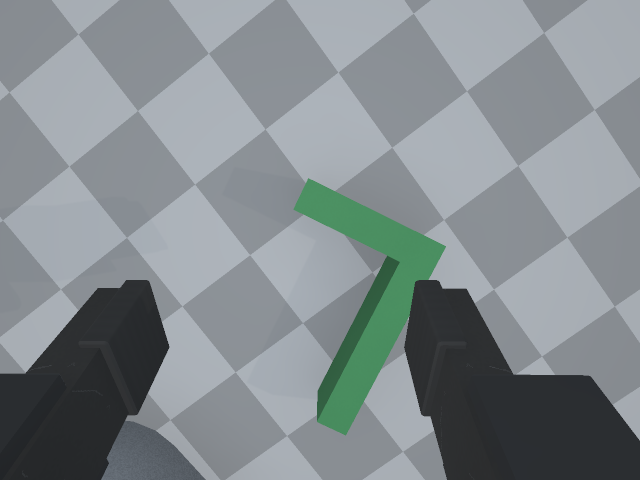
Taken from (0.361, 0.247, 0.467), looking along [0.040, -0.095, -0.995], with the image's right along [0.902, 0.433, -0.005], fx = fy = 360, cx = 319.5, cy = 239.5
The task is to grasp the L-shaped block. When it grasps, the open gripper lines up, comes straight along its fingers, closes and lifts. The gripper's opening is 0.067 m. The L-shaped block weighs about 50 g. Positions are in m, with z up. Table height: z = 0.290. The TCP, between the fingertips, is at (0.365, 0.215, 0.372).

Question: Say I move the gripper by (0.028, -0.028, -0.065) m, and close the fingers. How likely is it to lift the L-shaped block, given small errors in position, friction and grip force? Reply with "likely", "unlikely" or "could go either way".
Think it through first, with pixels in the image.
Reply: Open fingertips: (255, 350) and (401, 350)
Their height above the table: 0.017 m
Way in: clear.
The fingers overlap it by 0.015 m from their tips.
Width at the pads: 0.035 m
Once gripped, the pads press on it head-on.
Weight: about 50 g
Center of mass: (367, 289)
The pads can hold that.
Answer: likely

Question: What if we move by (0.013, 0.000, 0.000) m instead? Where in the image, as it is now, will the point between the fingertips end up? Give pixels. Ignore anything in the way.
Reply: (326, 335)

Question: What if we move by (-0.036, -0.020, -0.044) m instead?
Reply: (192, 285)

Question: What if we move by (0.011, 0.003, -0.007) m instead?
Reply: (323, 316)

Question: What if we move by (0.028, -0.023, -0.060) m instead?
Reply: (333, 345)

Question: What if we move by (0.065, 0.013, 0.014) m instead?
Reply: (550, 399)

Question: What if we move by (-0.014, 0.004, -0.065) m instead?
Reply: (276, 249)

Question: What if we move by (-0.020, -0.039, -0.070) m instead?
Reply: (226, 322)

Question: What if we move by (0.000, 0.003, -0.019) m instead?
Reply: (294, 289)
